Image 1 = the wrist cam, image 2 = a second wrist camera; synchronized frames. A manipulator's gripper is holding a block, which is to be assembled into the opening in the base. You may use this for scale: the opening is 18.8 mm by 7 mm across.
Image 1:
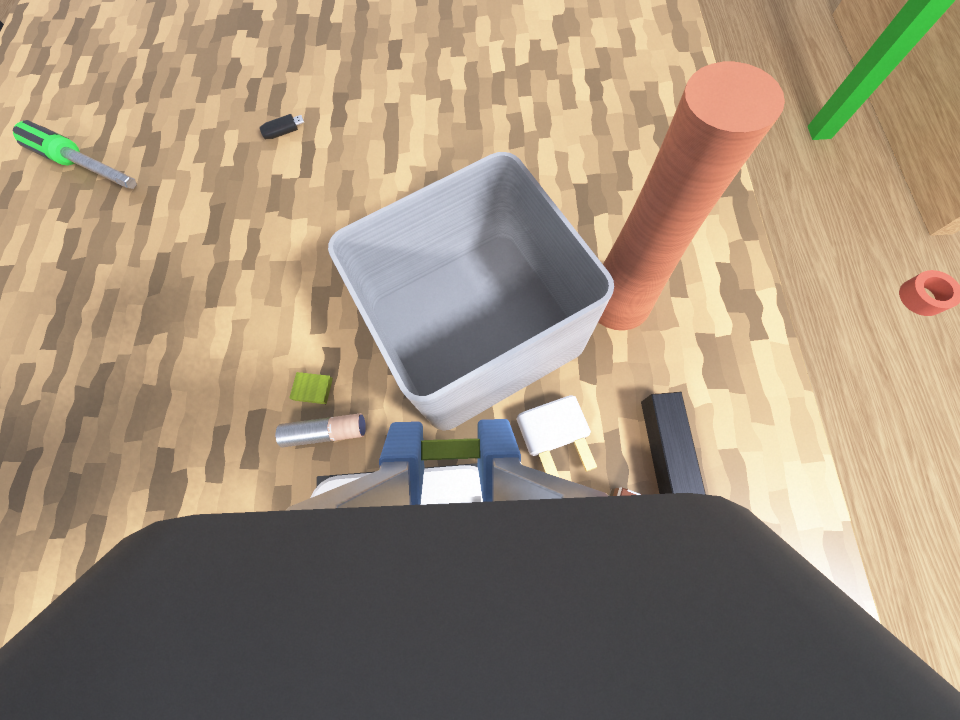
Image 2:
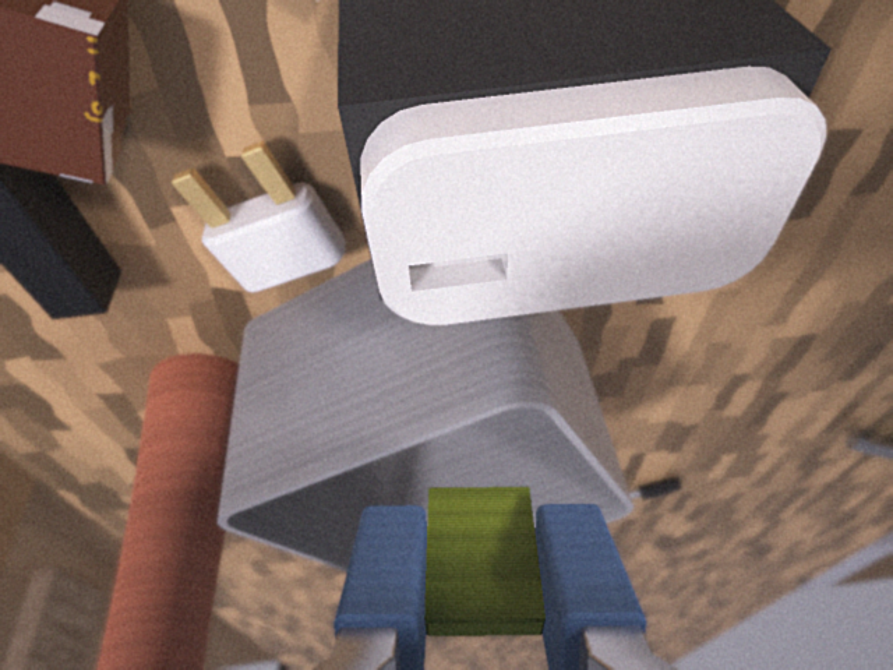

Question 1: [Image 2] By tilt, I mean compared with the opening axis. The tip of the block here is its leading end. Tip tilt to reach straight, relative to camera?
10° toward the camera.
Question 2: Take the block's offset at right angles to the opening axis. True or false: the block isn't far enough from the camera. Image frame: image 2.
False
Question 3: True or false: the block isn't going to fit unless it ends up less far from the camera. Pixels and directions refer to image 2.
True
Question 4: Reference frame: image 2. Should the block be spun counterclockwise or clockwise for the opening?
Counterclockwise
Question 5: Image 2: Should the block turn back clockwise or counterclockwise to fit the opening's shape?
counterclockwise
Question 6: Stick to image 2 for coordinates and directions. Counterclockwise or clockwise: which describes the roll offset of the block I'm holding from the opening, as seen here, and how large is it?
Clockwise, 2°.
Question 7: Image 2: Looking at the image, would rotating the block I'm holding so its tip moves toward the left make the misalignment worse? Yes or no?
No
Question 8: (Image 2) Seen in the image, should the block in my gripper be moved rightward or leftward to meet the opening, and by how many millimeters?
Rightward, 3.3 mm
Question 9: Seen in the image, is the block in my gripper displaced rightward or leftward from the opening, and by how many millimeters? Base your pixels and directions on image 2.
Leftward, 3.3 mm
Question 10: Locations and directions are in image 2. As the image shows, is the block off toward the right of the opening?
No
